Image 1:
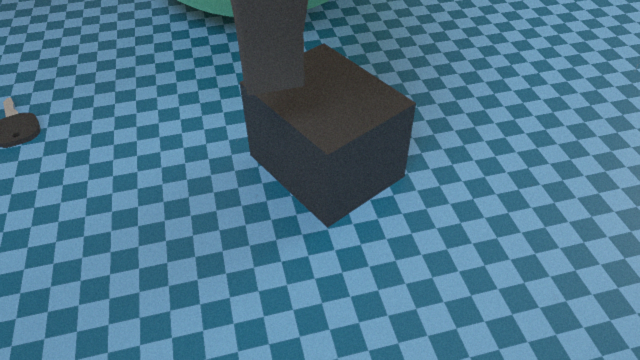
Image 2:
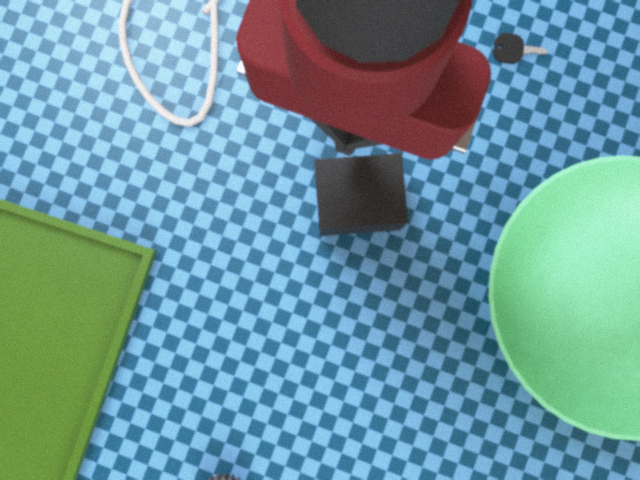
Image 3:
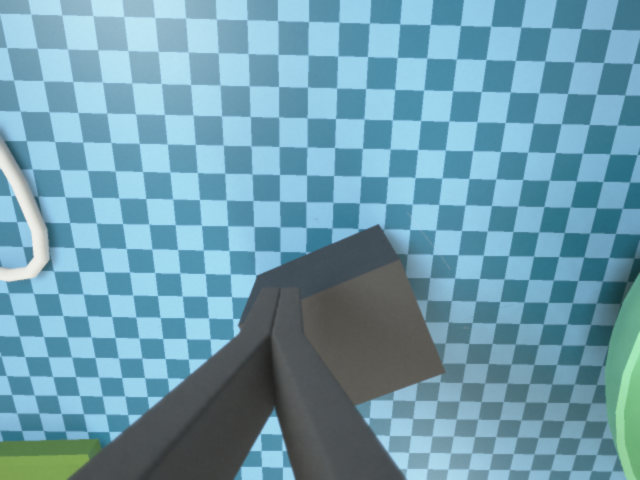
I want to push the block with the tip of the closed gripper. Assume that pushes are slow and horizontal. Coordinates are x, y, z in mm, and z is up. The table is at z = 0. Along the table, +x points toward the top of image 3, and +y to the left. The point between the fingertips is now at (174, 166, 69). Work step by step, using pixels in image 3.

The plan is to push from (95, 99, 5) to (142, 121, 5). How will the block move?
Center of mass: (340, 318)
Path: (430, 395) to (394, 311)
Looking along the push, its line passes 21 mm right of the center of mass.
Pushing on the right turns it counterclockwise.
Answer: It slides, and turns counterclockwise by about 25° (seen from above).
